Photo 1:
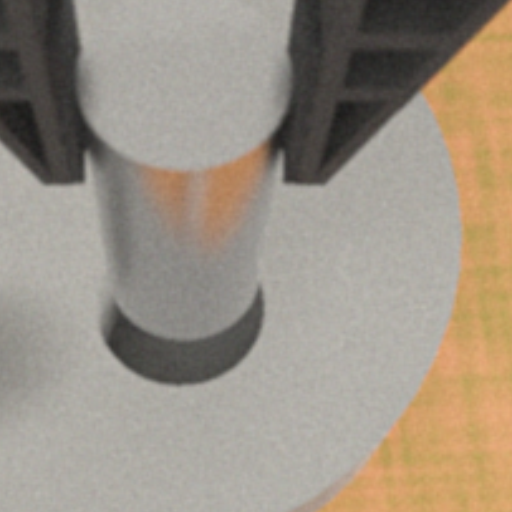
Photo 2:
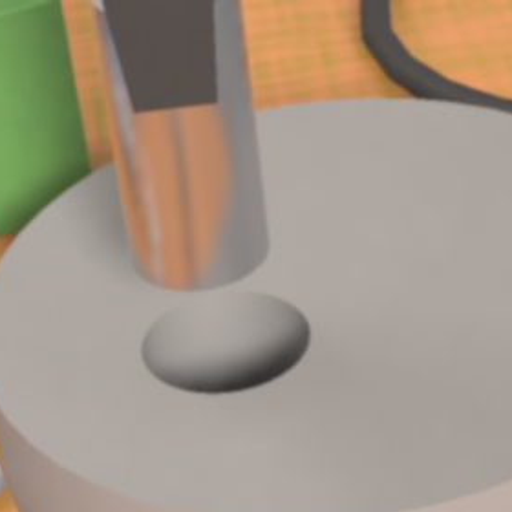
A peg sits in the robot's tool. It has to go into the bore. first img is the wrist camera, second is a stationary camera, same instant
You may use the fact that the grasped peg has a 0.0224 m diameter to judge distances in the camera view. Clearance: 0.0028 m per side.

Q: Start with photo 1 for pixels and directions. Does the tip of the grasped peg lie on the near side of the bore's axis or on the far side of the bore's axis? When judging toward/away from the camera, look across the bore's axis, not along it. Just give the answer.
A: Near side

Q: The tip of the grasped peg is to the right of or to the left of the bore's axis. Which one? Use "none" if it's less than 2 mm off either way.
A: none
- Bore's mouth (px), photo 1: (180, 305)
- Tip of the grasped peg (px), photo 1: (184, 269)
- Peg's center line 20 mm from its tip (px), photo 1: (184, 204)
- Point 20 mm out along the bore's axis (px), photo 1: (179, 253)
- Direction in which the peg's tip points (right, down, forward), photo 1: [0.00, 0.33, 0.94]
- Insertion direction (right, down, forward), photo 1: [0.00, 0.32, 0.95]
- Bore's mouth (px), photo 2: (225, 341)
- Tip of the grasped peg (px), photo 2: (199, 250)
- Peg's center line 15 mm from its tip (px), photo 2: (188, 170)
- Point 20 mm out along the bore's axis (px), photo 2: (211, 240)
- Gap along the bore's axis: 19 mm
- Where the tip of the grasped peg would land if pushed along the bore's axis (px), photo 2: (213, 344)
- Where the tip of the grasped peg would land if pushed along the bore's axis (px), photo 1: (183, 317)

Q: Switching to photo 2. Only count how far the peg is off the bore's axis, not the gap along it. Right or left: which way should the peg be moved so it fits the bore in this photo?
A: right

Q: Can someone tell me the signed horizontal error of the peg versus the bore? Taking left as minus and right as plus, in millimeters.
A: -2 mm
